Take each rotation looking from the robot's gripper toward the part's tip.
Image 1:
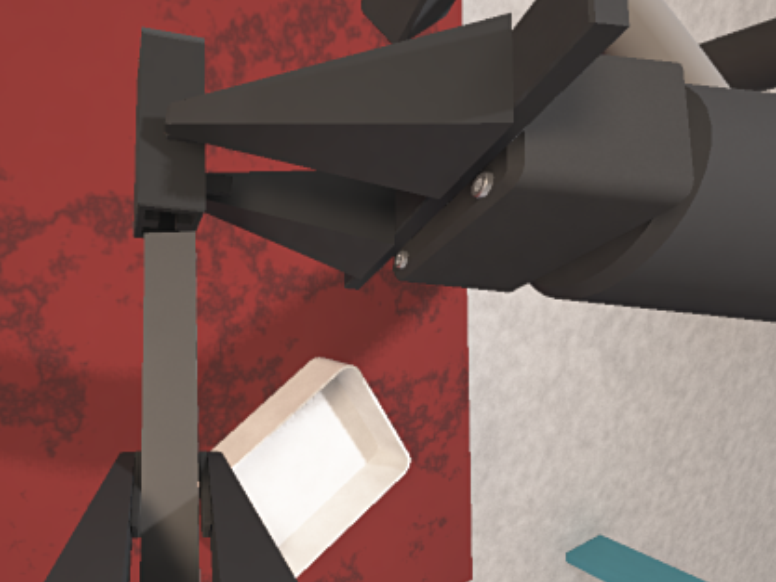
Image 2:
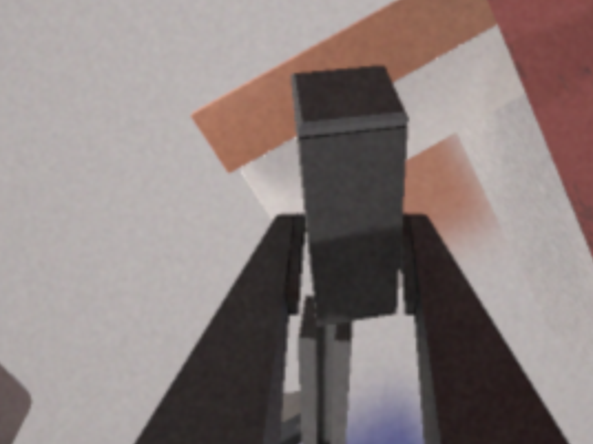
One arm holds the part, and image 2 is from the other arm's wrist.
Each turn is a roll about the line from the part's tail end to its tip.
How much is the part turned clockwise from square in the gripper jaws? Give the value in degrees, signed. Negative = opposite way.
-4
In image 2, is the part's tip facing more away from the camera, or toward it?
Toward
